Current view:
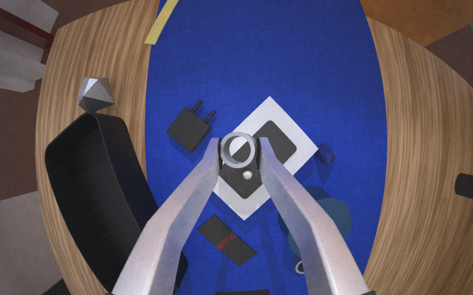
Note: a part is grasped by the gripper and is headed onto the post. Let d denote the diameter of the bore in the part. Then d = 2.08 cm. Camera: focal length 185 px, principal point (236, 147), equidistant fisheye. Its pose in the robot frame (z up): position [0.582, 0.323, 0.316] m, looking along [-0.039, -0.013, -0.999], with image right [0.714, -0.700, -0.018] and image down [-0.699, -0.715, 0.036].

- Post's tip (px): (247, 175)
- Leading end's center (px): (241, 149)
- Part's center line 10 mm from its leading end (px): (238, 149)
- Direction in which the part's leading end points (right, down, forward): [0.27, -0.02, 0.96]
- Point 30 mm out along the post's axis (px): (249, 183)
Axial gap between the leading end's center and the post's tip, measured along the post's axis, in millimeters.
Hard to tell from nearly end-on: roughly 4 to 21 mm. A side view would help.
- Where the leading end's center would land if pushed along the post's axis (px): (241, 148)
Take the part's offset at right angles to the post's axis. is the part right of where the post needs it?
no
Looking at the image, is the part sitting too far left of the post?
Yes
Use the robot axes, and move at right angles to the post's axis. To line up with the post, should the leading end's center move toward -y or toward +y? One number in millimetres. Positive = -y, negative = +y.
20.4
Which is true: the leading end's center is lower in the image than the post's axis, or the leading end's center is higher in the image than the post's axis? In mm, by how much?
23.2 mm higher
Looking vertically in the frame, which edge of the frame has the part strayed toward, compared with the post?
The top edge
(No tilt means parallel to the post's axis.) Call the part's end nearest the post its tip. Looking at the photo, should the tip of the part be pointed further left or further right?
It should be pointed further left.
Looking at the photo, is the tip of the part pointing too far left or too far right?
It's pointing too far right.
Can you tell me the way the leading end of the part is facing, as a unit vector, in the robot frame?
[0.17, -0.19, -0.97]
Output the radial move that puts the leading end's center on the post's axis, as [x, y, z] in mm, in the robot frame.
[-12.4, -20.4, 0.0]
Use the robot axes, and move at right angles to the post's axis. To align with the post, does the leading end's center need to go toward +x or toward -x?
-x
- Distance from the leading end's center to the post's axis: 23.8 mm
